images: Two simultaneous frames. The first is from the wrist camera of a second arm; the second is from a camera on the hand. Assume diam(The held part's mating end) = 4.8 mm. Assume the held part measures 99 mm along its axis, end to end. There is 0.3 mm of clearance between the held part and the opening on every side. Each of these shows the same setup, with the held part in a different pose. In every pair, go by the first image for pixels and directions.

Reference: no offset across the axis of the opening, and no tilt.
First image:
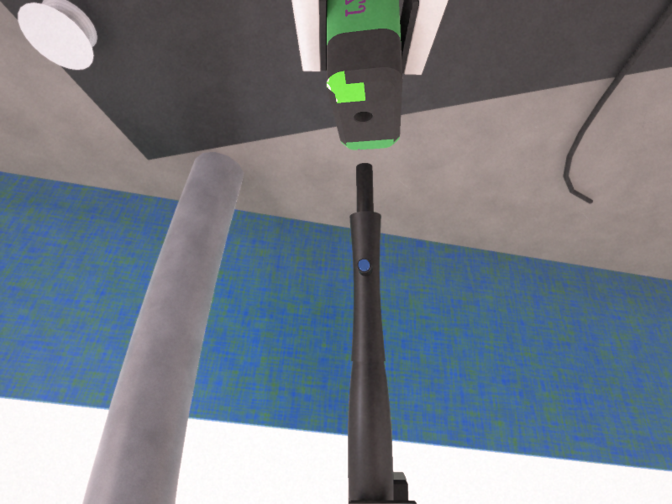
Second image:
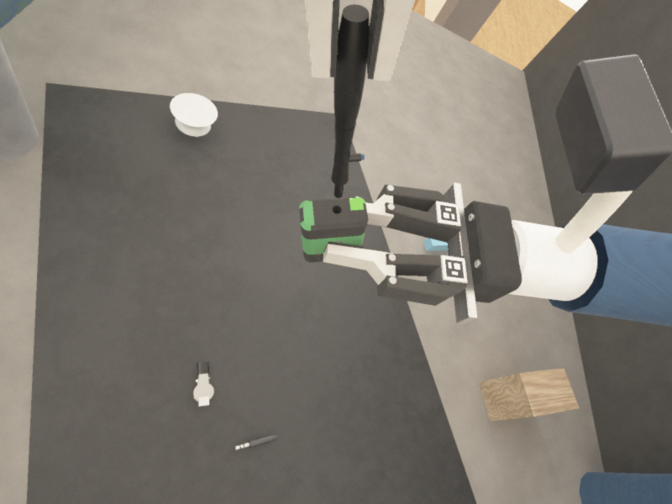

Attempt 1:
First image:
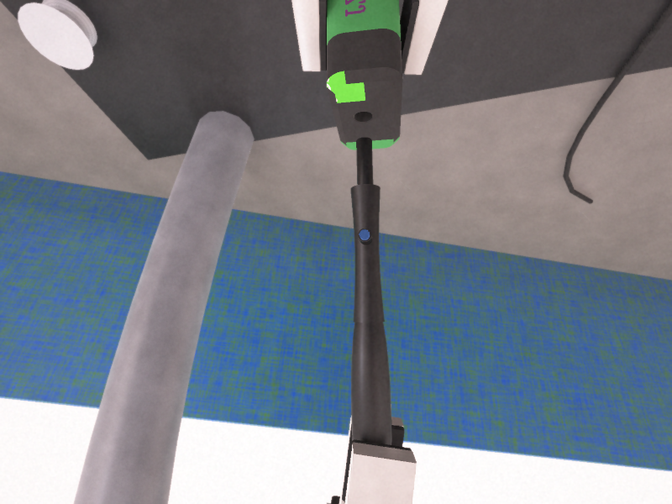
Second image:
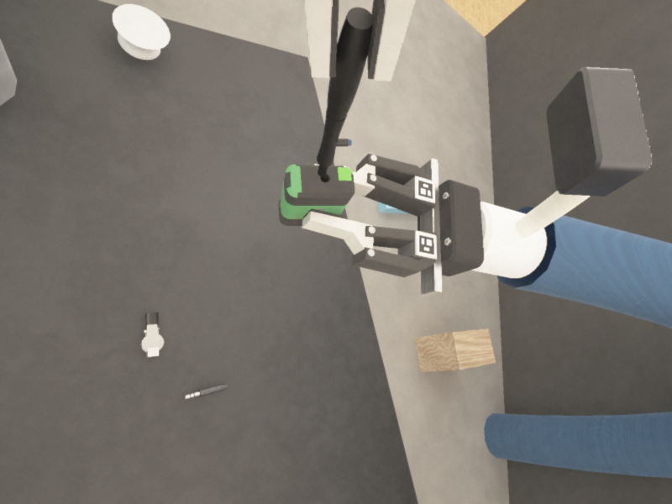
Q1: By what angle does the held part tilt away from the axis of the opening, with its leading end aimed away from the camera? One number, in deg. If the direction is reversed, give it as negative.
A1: -5

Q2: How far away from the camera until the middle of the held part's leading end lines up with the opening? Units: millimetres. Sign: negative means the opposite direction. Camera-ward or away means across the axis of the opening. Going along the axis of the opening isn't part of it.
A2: -3.0

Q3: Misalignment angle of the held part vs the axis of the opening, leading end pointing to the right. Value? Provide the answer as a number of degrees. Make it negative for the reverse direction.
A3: 0

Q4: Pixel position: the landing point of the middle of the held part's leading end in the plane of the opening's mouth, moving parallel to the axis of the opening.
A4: [363, 123]

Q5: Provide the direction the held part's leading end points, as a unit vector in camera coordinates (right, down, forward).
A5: [-0.01, -0.99, 0.14]

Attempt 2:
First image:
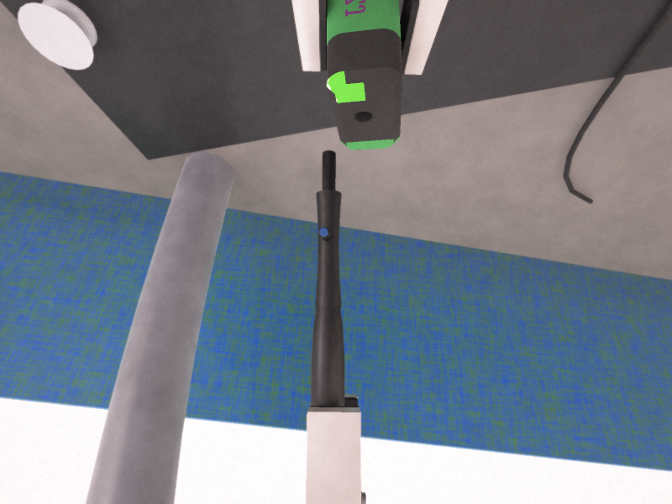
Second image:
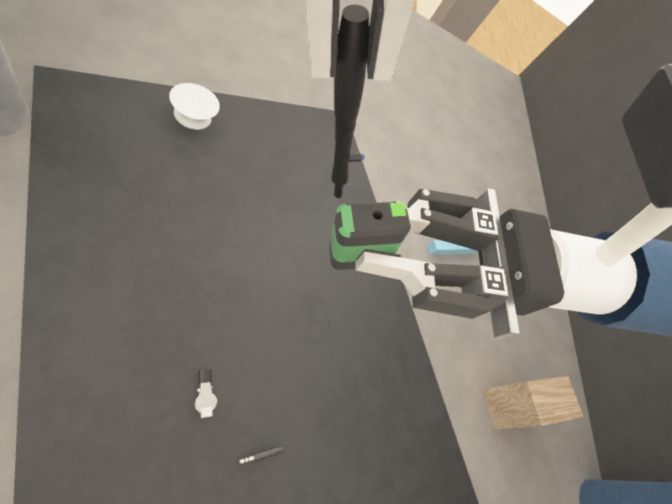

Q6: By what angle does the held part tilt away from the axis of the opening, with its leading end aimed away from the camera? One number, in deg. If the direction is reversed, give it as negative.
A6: -3

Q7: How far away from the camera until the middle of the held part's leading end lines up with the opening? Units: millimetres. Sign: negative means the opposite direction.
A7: -21.2

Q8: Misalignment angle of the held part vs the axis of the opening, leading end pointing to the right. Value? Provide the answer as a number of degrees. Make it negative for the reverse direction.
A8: 0

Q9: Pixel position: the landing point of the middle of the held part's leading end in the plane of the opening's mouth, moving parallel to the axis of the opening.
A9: [329, 152]

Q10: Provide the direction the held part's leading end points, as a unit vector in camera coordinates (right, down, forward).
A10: [0.00, -0.98, 0.17]

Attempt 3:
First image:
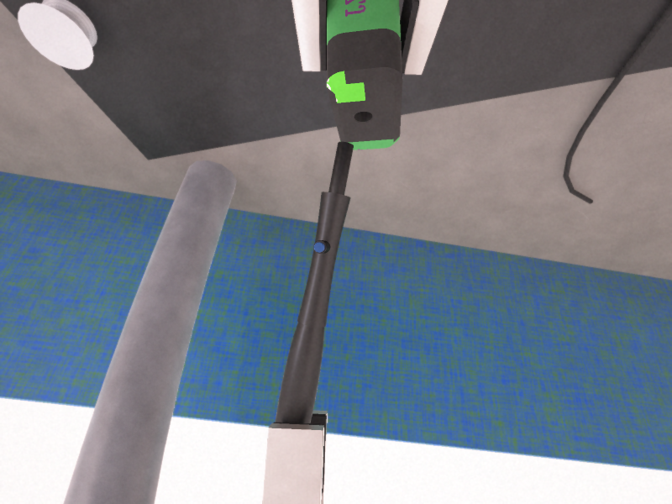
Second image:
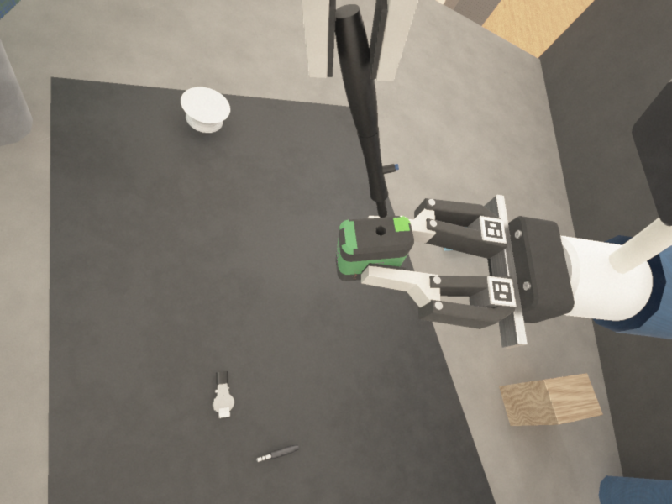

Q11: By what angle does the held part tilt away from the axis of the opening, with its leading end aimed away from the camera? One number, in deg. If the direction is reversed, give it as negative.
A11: -15

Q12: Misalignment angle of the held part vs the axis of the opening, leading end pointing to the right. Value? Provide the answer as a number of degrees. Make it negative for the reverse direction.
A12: 12

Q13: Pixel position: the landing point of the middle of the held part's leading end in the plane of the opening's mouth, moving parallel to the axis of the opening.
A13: [345, 117]

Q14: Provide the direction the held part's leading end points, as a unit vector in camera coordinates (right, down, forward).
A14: [0.19, -0.98, -0.04]

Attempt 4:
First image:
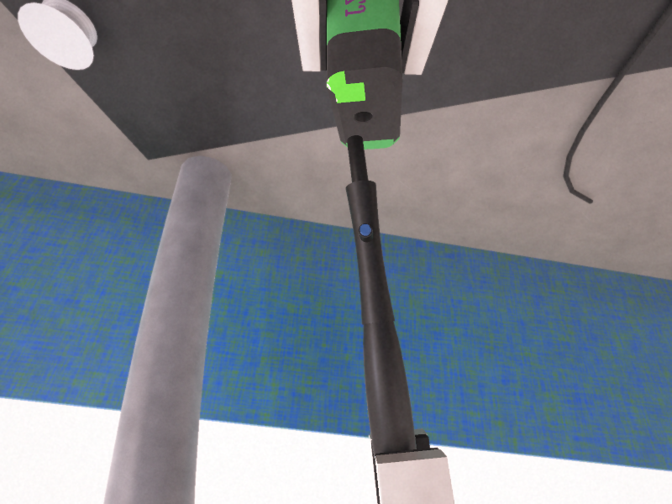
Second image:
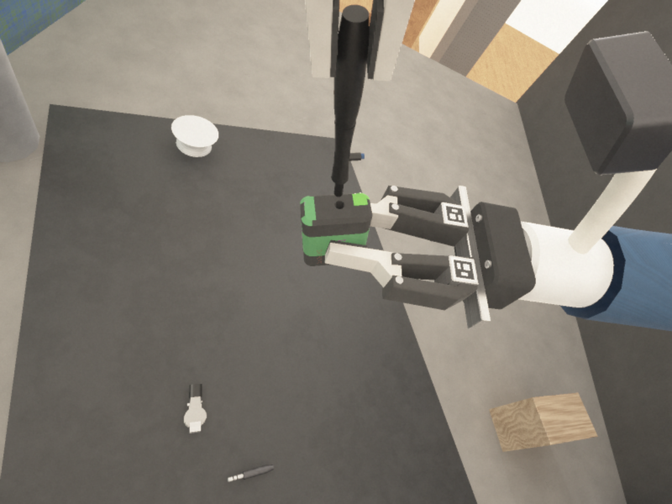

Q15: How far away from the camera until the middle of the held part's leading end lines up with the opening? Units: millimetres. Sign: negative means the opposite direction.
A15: -0.9

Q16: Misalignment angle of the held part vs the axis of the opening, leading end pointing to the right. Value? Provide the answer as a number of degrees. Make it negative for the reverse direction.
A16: -6

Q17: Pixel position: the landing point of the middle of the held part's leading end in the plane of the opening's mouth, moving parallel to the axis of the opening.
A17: [354, 119]

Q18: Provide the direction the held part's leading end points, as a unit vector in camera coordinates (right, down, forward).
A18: [-0.10, -0.97, 0.23]

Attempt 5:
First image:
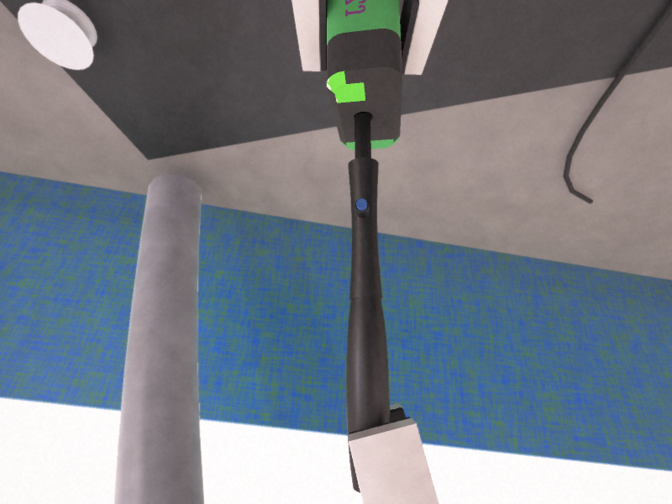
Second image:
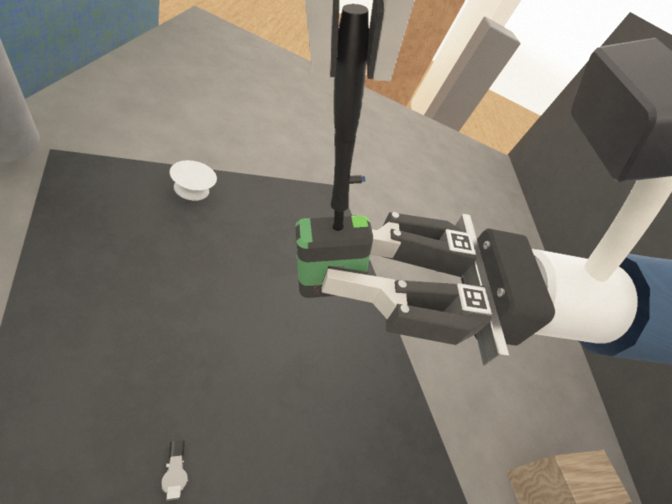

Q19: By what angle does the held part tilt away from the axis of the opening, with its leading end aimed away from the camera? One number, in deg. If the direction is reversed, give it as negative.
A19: 0

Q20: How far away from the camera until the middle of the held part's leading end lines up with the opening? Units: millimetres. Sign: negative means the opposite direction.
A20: 0.2

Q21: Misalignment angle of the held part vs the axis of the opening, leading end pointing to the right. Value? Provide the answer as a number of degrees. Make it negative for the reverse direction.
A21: 0

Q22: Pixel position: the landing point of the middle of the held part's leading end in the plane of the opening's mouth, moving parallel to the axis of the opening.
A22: [362, 117]

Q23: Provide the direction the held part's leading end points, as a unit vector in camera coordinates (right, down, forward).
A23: [0.00, -0.97, 0.23]
